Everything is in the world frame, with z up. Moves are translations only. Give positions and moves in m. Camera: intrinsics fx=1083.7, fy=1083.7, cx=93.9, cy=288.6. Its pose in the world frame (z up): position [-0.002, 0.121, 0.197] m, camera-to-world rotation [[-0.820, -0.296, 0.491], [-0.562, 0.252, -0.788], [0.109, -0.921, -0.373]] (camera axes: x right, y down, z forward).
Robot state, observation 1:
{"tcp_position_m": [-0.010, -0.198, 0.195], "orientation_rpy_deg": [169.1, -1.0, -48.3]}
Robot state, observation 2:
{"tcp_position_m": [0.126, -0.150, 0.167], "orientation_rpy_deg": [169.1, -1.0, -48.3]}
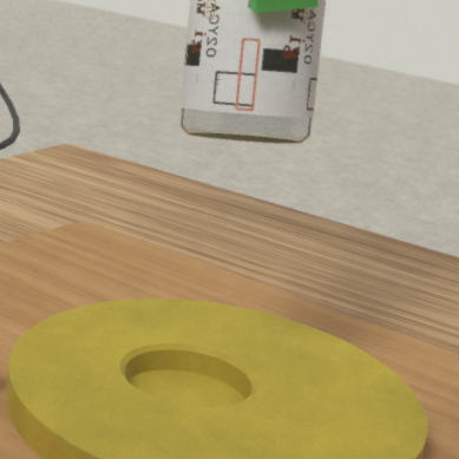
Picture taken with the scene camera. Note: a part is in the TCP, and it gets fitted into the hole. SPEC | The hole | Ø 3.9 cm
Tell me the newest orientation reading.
[169.1, -1.0, -48.3]

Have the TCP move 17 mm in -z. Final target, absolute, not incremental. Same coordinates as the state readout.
[0.126, -0.150, 0.150]
